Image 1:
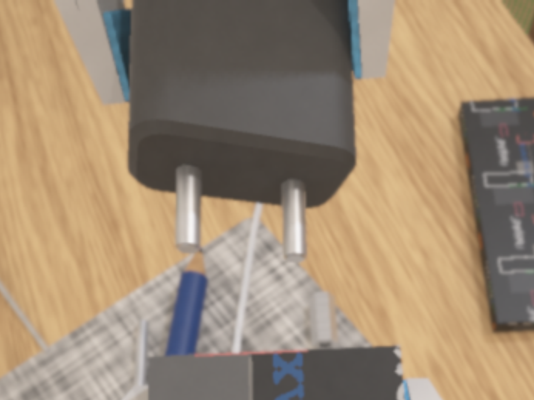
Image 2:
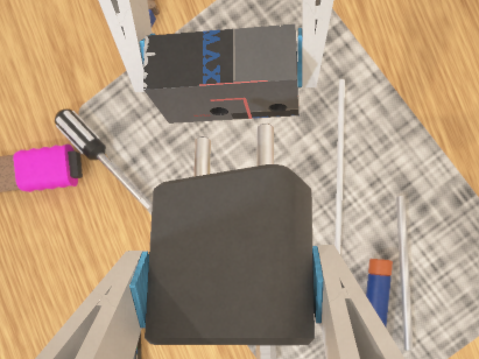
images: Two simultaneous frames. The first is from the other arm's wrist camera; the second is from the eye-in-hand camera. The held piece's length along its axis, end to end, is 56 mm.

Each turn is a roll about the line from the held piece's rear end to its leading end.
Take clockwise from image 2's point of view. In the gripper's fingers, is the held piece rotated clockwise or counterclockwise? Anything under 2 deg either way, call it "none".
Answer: counterclockwise
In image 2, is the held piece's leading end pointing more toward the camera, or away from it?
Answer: away
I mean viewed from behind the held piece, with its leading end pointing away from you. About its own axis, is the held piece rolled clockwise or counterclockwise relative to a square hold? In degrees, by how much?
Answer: 23 deg counterclockwise
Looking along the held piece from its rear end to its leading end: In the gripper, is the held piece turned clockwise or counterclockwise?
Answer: counterclockwise
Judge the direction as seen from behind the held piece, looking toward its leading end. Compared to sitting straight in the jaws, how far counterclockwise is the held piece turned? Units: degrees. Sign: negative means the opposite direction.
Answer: +23
